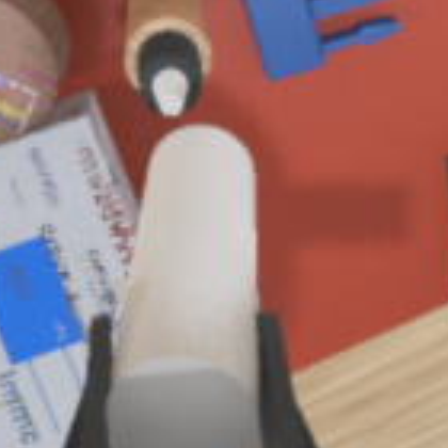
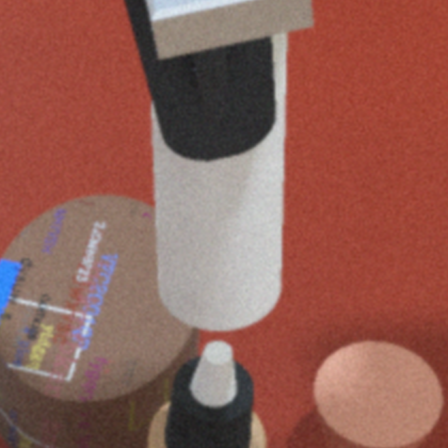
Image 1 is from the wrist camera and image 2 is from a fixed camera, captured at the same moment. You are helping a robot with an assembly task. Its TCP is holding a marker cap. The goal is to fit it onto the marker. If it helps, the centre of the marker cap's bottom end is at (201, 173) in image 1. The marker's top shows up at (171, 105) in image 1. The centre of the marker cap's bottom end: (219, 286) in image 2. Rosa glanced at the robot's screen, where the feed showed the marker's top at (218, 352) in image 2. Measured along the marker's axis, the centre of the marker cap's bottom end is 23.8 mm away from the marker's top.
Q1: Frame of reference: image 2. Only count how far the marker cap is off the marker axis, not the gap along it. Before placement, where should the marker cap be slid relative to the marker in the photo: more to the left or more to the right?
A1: It should be slid more to the right.
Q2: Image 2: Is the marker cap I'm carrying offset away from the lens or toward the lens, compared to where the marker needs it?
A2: It's offset toward the lens.
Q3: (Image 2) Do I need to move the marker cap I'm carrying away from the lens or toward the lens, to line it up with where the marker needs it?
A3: I need to move it away from the lens.
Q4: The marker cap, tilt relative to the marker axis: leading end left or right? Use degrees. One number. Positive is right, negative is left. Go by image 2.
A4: 5
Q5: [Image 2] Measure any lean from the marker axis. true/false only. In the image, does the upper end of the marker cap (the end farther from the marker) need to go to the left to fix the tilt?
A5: false
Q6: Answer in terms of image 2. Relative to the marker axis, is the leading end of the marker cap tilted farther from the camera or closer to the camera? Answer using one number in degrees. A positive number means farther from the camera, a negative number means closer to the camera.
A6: -5
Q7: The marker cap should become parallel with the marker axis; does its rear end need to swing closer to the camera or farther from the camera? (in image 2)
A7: Closer
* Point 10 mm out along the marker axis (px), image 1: (173, 126)
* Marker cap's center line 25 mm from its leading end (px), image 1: (194, 264)
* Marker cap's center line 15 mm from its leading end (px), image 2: (219, 215)
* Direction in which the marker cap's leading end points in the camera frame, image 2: [0.03, 0.65, 0.76]
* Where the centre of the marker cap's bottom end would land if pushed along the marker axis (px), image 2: (208, 377)
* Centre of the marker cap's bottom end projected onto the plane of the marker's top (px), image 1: (194, 115)
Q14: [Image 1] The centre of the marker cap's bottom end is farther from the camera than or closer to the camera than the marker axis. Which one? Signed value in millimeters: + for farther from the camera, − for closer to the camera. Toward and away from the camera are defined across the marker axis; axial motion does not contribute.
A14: 2.7
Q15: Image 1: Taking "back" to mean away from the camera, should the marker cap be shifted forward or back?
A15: forward
